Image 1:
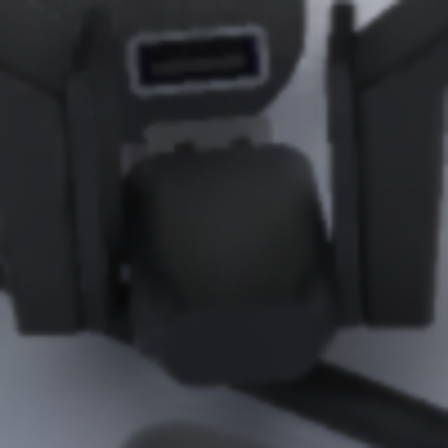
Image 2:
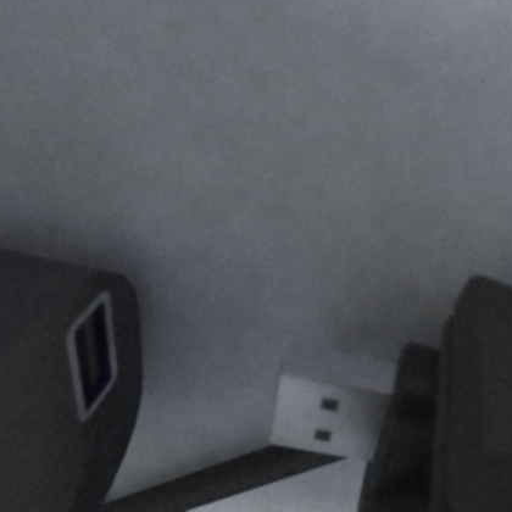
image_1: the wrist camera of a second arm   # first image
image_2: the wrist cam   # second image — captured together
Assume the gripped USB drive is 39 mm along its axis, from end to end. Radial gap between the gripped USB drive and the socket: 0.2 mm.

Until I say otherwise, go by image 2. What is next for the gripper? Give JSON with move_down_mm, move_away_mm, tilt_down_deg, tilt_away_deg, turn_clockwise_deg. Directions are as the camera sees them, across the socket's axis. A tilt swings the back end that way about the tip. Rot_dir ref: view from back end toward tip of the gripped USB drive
{"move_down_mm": -0.1, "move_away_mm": -0.1, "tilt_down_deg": 0, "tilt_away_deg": 0, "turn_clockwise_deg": 0}
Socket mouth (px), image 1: (198, 60)
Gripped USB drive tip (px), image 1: (210, 140)
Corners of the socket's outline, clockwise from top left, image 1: (135, 43), (257, 33), (260, 77), (139, 87)
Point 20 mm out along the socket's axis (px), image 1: (212, 143)
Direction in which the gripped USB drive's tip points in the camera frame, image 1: [-0.10, -0.31, 0.95]
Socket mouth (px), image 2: (94, 357)
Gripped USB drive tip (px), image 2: (279, 393)
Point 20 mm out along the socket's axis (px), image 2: (285, 393)
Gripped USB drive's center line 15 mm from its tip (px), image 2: (412, 418)
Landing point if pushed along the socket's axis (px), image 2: (94, 358)
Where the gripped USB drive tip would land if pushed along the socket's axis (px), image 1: (196, 60)
